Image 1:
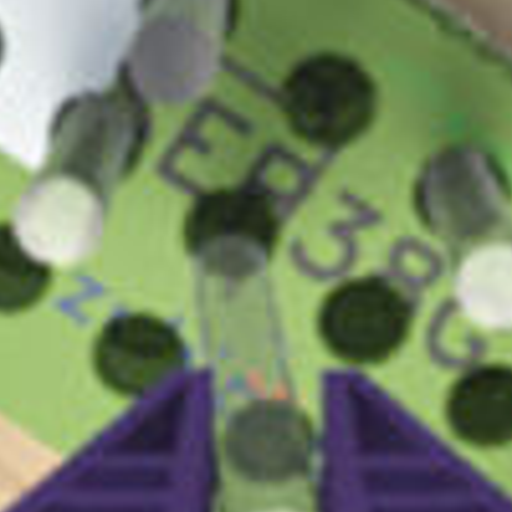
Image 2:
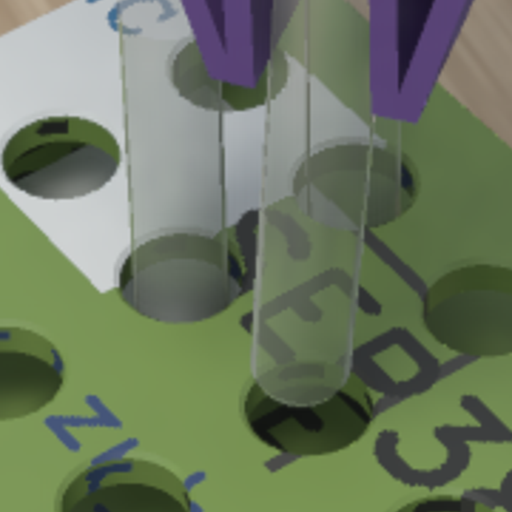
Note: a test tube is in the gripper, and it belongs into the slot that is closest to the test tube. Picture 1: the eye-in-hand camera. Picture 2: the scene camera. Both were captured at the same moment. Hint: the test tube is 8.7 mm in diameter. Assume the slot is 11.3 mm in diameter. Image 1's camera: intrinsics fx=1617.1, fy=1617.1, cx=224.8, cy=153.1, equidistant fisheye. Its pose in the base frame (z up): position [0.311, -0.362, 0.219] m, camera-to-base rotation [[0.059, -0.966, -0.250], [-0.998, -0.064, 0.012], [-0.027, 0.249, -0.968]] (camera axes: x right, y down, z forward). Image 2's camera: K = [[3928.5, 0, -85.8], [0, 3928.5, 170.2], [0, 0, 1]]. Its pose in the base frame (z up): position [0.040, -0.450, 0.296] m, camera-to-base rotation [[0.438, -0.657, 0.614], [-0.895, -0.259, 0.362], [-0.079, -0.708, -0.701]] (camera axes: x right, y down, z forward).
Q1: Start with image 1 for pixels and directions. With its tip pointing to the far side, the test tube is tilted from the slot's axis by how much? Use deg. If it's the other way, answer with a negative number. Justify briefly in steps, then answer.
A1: Tip at (229, 266)
50 mm back along its center line: (266, 492)
If it were straight, that would be at (214, 449)
The difference has a component of 40.7 px to the far side
At about 10.37 px/mm, that's 40.7 / 10.37 = 3.9 mm
Its tail end leans asin(3.9 / 50) = 4° that way, so its tip points to the near side
Answer: -4
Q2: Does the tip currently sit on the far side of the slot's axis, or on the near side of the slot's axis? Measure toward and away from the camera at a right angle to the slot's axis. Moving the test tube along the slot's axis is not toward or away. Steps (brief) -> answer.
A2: Image 1: tip at (229, 266), slot at (231, 232)
Image 2: tip at (299, 369), slot at (308, 403)
Let g be the gap along the axis, d the offset away from image 1's camera, and s the offset to the right in image 1
s ≈ 0.1 mm
In image 1 it looks 3.9 mm out along the axis: 0.3 g + 0.96 d = 3.9
In image 2 it looks 2.9 mm out along the axis: 0.67 g - 0.68 d - 0.3 s = 2.9
Solving: g = 6.5 mm, d = 2.0 mm
Answer: far side
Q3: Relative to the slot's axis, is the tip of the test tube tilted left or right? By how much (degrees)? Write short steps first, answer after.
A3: Tip at (229, 266)
50 mm back along its center line: (266, 492)
If it were straight, that would be at (214, 449)
The difference has a component of 55.2 px right
At about 11.58 px/mm, that's 55.2 / 11.58 = 4.8 mm
Its tail end leans asin(4.8 / 50) = 6° that way, so its tip points left
Answer: left, 6 degrees
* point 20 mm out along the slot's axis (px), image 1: (226, 288)
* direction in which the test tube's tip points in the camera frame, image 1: [-0.06, -0.33, 0.94]
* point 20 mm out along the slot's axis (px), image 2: (306, 245)
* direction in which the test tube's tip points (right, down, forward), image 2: [0.03, 0.63, 0.78]
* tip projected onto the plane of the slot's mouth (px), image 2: (300, 419)
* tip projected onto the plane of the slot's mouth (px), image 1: (230, 249)
